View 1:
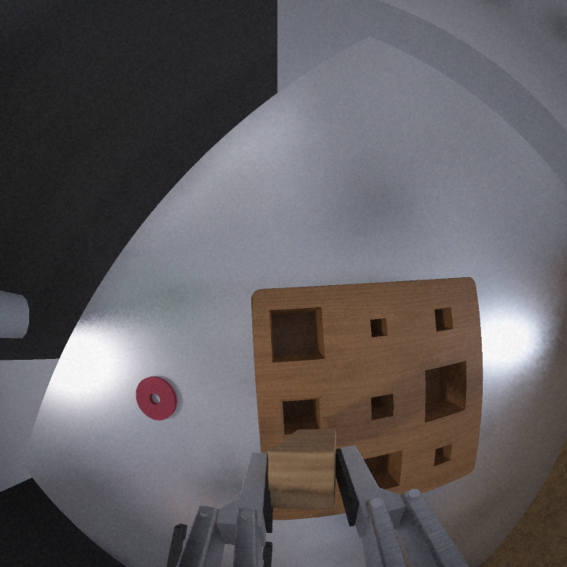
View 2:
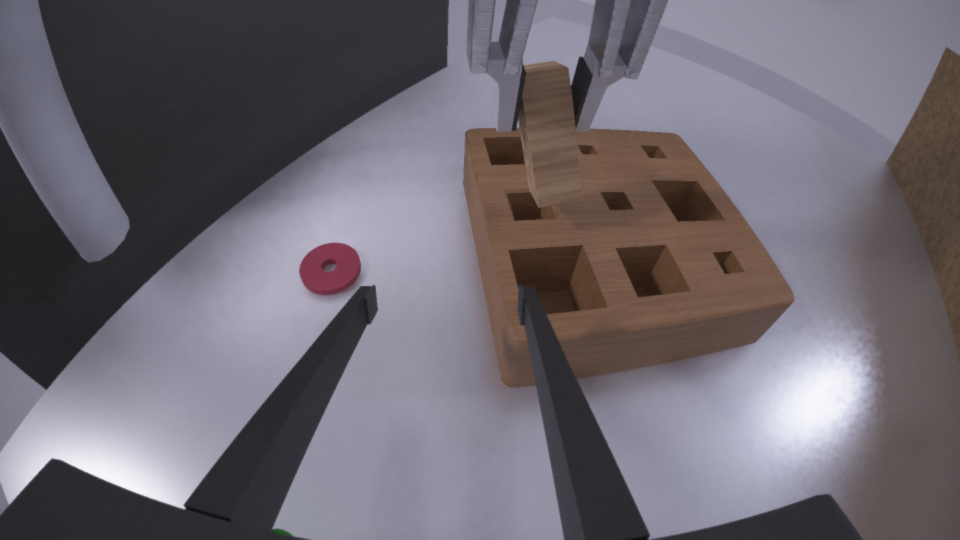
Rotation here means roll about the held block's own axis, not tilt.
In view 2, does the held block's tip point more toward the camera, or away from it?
Away
